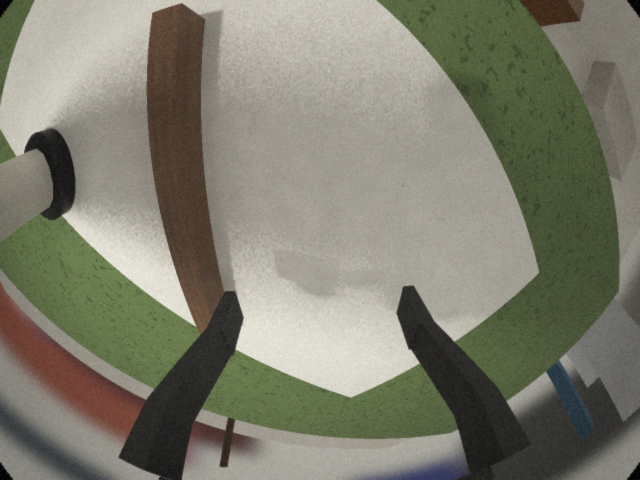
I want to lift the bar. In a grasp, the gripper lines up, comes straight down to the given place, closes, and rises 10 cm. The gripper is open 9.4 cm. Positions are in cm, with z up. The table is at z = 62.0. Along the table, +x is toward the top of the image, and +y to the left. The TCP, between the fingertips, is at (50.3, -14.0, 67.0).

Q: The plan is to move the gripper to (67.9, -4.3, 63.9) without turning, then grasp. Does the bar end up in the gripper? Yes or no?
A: Yes

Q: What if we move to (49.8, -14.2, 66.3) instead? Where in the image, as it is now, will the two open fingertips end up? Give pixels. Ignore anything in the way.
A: (248, 302) and (398, 297)

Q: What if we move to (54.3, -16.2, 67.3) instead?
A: (268, 250) and (453, 244)

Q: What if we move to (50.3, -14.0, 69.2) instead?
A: (231, 333) and (410, 328)
